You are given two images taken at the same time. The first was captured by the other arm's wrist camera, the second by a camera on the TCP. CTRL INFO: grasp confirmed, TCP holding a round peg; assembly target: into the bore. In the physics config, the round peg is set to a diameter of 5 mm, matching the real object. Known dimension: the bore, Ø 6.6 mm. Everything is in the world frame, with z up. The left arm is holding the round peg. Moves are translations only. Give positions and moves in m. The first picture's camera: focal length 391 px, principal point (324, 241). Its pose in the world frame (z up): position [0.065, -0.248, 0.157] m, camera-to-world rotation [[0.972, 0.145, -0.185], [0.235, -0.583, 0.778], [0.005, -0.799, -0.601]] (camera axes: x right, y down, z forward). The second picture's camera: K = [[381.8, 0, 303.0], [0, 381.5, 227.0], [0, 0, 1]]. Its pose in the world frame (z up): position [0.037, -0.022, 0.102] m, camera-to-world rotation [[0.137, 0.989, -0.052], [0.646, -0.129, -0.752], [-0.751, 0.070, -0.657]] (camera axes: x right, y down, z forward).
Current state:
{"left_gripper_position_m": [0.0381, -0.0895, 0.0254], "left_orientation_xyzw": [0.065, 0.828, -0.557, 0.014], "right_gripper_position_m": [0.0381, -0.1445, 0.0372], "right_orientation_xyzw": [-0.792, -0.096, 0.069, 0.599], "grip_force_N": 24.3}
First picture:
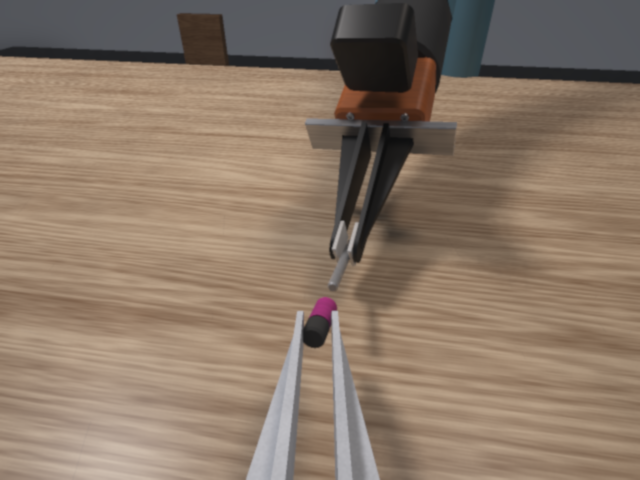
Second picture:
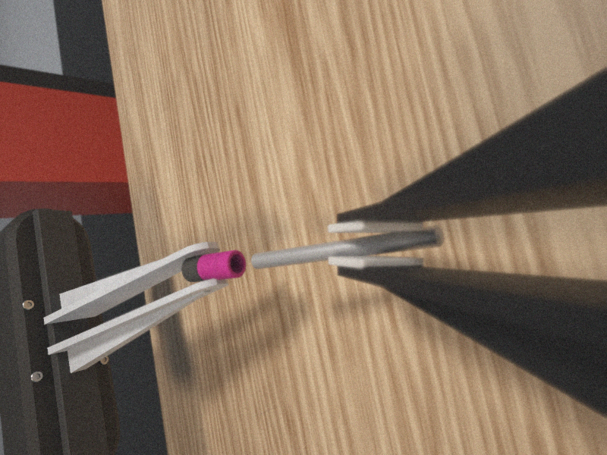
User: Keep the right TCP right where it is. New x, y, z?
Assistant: [0.0381, -0.1445, 0.0372]
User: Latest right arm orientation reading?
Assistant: [-0.792, -0.096, 0.069, 0.599]
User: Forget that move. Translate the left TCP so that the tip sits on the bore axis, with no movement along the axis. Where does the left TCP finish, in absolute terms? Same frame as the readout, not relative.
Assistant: [0.0382, -0.0904, 0.0222]
